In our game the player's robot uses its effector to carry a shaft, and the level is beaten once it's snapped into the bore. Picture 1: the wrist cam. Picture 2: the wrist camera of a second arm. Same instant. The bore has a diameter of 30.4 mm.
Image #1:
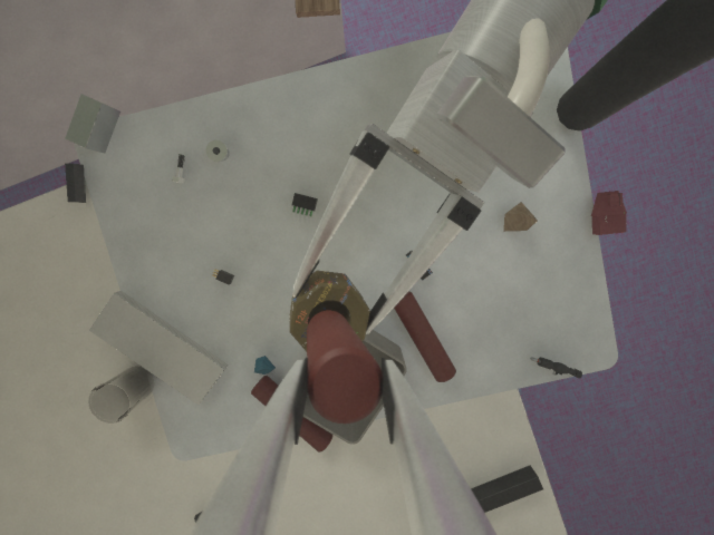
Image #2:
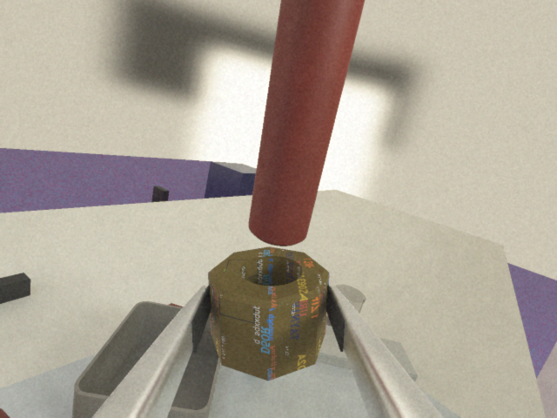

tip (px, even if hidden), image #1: (328, 331)
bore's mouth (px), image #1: (329, 320)
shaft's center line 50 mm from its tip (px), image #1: (333, 348)
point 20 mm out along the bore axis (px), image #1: (332, 332)
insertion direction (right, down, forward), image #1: [-0.17, -0.22, 0.96]
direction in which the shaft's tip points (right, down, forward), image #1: [-0.13, 0.01, 0.99]
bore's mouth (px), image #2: (271, 269)
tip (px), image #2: (277, 231)
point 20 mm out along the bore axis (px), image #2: (271, 230)
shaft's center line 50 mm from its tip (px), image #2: (298, 124)
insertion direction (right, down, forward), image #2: [-0.01, 0.97, 0.25]
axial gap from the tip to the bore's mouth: 18.7 mm
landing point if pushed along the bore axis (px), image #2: (276, 268)
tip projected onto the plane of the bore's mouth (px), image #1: (325, 320)
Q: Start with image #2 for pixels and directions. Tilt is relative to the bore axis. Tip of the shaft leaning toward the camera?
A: No
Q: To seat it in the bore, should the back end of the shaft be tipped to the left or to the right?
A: left
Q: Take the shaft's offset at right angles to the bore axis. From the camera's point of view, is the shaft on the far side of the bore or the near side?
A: The far side
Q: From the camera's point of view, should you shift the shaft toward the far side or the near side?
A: The near side
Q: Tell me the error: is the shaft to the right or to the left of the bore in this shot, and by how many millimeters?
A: To the right, 2.5 millimeters
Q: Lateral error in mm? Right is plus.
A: 2.5 mm
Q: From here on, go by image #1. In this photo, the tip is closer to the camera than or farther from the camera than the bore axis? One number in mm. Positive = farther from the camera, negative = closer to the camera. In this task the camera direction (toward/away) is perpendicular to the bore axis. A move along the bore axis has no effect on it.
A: -0.9
